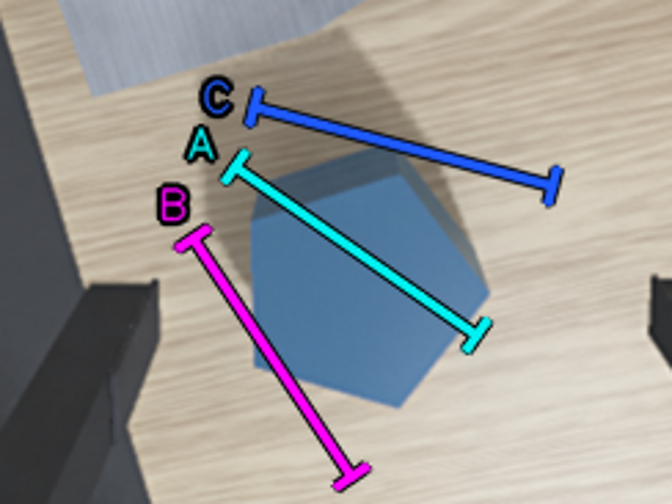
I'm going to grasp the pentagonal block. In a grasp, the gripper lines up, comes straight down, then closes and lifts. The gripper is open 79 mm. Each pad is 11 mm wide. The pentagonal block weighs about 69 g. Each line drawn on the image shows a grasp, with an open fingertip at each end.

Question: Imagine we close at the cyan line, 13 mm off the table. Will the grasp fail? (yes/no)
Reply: no
